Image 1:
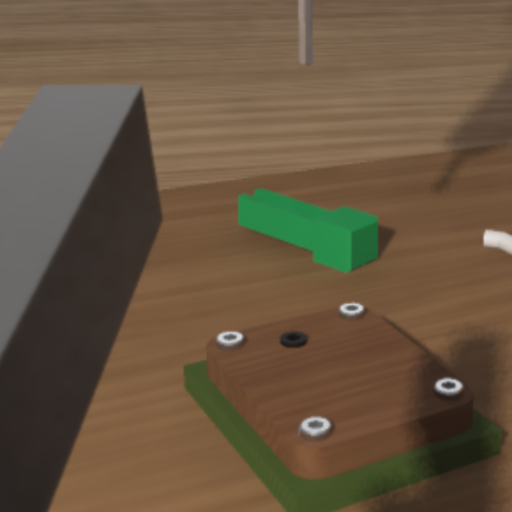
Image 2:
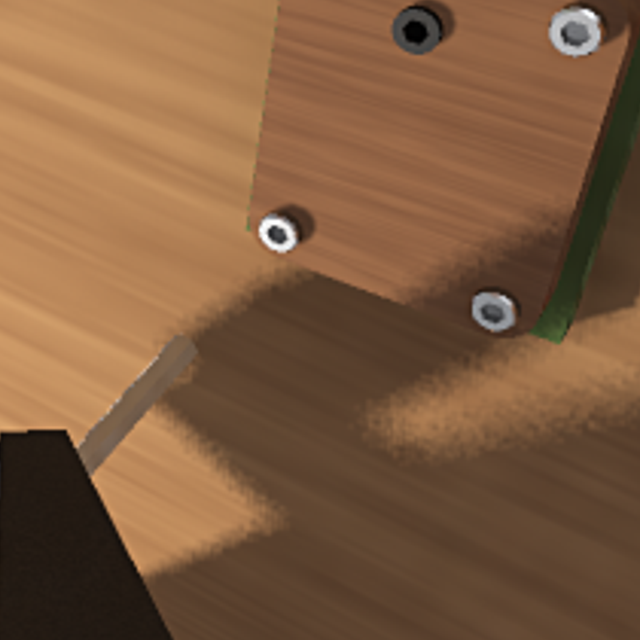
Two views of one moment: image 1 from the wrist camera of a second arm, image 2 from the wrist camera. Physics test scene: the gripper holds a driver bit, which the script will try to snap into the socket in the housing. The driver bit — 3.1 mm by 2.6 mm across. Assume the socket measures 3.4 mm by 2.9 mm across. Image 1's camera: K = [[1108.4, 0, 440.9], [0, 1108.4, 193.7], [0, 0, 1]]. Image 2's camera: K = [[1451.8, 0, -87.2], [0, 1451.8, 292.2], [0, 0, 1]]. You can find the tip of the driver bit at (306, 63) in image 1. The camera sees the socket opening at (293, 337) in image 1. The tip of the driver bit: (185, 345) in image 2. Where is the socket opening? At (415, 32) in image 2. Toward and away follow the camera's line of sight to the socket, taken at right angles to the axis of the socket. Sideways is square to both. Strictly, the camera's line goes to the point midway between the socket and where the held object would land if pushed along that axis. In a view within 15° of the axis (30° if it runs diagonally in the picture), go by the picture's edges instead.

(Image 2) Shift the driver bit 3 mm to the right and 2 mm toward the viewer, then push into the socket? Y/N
No. That move goes the wrong way. Swing the driver bit's tail end 5.1 degrees toward the viewer, pivoting on its leading end. Move the driver bit 3 mm to the left and 2 mm toward the viewer. Then push it straight in.
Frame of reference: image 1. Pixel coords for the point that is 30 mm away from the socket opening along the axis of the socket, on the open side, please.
(292, 215)
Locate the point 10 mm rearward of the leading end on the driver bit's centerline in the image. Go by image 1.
(305, 16)
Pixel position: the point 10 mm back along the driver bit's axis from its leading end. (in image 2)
(130, 407)
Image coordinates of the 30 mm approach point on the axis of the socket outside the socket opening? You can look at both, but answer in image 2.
(315, 145)
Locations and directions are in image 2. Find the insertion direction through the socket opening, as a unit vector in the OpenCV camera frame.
[0.58, -0.53, 0.61]
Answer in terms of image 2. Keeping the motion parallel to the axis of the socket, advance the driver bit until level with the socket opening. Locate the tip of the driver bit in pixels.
(427, 60)
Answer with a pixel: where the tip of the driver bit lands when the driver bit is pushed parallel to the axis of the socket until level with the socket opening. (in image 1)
(308, 341)
